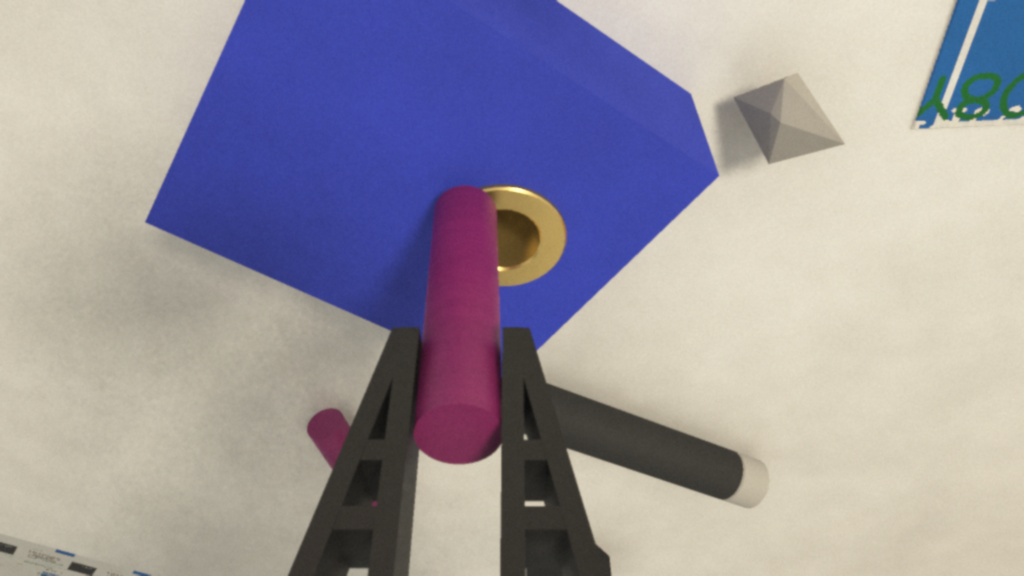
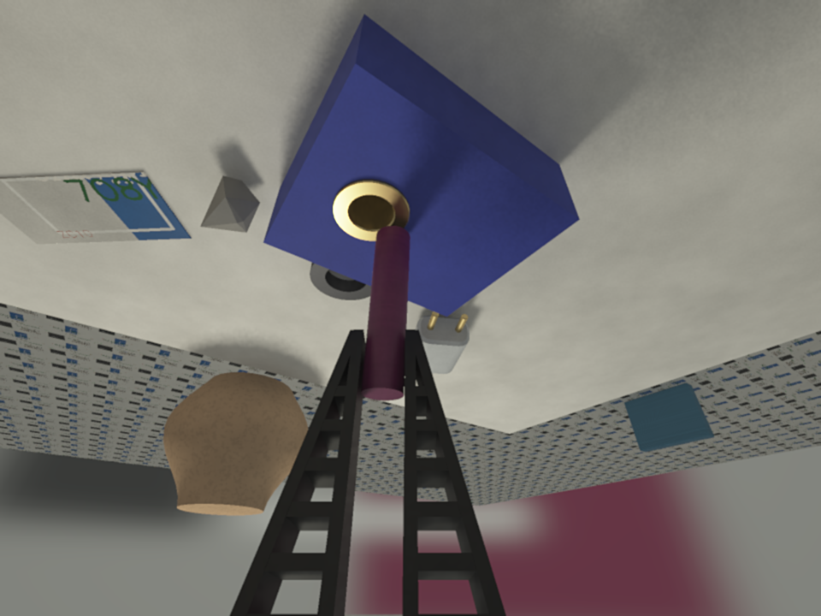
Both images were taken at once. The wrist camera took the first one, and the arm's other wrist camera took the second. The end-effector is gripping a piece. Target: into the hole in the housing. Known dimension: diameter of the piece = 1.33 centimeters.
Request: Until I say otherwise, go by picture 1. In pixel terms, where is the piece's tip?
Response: x=465, y=212

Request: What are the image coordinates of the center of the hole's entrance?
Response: x=502, y=240

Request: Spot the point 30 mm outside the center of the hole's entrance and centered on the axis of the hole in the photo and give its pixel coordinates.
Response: x=501, y=339

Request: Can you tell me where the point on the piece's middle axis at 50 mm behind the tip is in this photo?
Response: x=460, y=377

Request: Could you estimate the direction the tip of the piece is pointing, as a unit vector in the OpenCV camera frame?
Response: [-0.03, -0.61, 0.79]

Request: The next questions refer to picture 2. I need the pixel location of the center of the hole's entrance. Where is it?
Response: x=371, y=214

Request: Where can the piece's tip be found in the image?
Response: x=393, y=237

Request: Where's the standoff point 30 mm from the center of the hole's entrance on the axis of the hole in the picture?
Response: x=366, y=276

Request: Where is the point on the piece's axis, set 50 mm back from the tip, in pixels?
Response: x=384, y=357

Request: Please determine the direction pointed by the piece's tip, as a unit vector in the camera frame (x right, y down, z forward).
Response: [0.03, -0.87, 0.49]

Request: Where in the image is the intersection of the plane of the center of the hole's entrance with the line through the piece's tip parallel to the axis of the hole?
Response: x=393, y=233

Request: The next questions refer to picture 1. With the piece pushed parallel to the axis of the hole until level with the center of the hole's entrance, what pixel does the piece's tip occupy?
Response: x=465, y=206

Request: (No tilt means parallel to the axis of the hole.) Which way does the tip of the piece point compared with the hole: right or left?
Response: Left

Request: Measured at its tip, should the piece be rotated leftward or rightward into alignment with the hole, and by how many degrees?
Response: Rightward, 2°

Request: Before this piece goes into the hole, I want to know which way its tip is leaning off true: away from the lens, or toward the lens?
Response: Away from the lens

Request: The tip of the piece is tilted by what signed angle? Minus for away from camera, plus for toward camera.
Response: -6°

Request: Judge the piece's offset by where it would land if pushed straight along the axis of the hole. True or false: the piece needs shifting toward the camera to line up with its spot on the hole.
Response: False

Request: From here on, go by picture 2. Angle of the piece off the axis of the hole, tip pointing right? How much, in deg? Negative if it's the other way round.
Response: 1

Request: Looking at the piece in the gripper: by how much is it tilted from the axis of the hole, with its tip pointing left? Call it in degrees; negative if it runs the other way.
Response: -1
